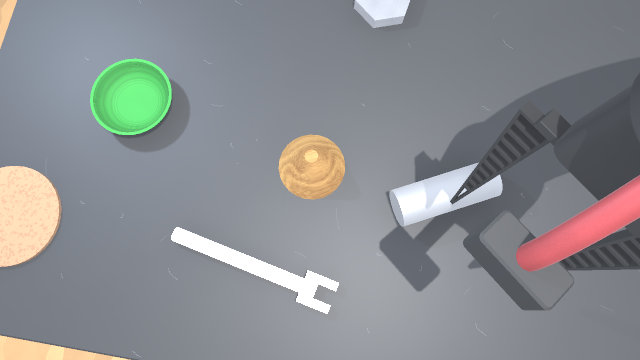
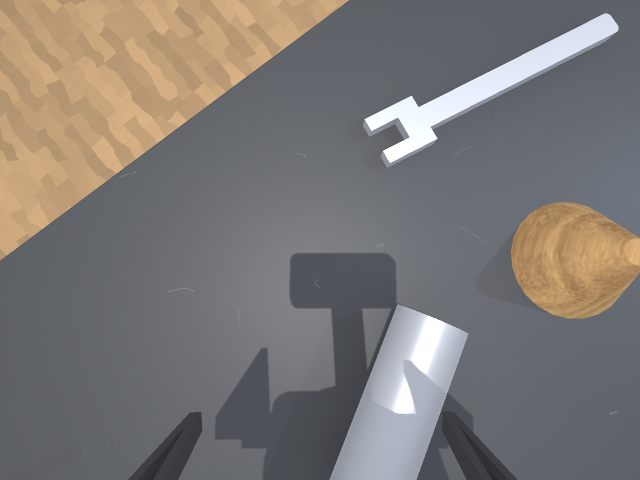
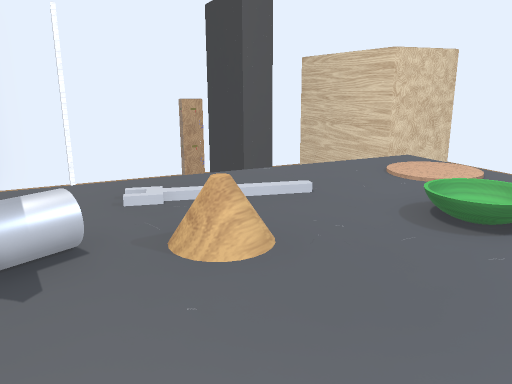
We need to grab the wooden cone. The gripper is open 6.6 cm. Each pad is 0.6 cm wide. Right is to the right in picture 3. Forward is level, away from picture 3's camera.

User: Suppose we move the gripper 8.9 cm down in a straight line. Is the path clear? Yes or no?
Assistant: No
